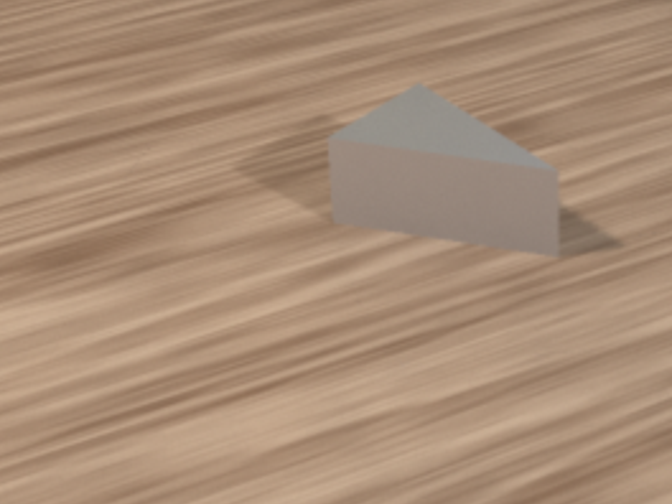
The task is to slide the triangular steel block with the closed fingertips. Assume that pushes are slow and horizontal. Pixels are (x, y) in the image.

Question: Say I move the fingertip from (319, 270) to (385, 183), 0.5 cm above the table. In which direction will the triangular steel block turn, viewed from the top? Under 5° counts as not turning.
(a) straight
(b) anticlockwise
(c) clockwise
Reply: c
